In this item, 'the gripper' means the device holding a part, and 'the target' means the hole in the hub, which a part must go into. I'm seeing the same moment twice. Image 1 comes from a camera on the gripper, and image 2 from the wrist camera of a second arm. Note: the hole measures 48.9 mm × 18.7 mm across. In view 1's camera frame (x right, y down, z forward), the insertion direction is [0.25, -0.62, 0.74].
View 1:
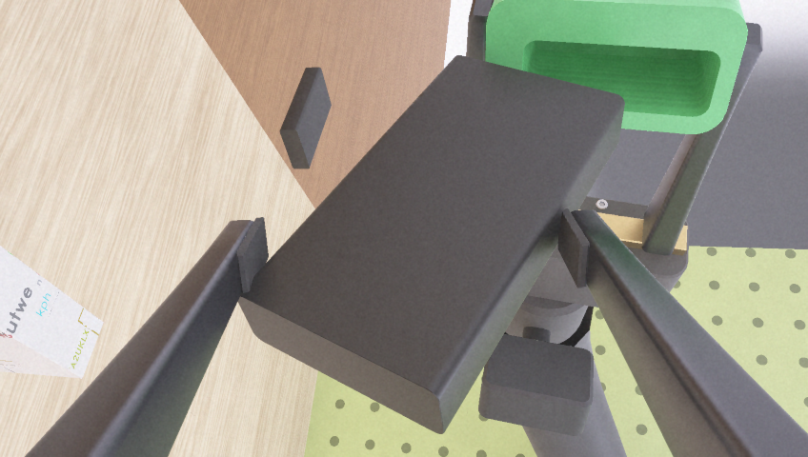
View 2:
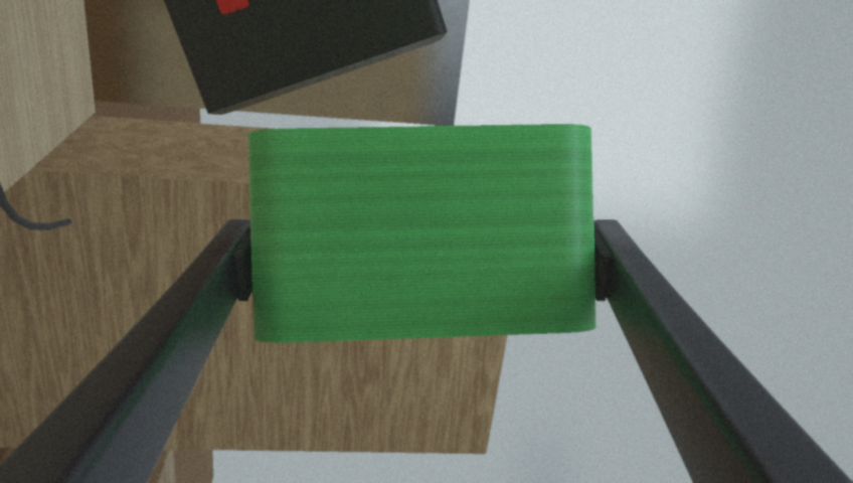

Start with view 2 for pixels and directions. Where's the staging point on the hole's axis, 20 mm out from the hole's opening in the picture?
[431, 34]
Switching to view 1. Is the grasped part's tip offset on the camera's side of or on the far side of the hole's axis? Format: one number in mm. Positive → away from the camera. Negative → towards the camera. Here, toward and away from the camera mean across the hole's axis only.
2
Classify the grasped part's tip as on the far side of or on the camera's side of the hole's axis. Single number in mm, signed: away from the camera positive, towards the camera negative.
2
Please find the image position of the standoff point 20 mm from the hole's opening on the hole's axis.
[613, 117]
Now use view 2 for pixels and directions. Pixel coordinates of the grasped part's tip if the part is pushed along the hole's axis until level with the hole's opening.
[331, 137]
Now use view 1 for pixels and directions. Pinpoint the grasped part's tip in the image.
[533, 99]
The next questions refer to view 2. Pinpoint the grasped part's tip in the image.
[330, 75]
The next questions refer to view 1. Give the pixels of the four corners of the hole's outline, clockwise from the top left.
[523, 39], [724, 51], [706, 118], [519, 102]
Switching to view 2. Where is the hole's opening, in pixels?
[434, 137]
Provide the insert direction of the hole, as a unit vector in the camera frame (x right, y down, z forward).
[0.03, 1.00, 0.01]
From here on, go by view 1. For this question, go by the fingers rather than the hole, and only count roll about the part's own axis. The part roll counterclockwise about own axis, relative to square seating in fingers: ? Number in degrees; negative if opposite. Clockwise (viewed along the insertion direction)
5
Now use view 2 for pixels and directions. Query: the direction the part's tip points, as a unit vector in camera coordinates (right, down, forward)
[0.32, 0.93, 0.18]
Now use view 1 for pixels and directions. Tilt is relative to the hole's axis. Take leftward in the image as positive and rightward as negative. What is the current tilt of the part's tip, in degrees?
-18°
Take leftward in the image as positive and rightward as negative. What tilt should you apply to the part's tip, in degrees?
18°
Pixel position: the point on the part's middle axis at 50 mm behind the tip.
[436, 228]
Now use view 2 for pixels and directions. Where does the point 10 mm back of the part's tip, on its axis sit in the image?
[311, 23]
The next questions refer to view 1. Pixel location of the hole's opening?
[615, 78]
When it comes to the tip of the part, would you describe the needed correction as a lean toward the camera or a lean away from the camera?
Away
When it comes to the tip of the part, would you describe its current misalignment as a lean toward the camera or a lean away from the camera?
Toward
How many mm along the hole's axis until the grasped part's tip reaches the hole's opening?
12 mm
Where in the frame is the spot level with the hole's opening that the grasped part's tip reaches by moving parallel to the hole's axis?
[538, 78]
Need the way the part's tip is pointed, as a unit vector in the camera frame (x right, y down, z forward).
[0.53, -0.67, 0.53]
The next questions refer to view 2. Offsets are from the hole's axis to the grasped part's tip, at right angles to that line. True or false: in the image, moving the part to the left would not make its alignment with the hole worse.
False
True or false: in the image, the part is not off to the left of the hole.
False
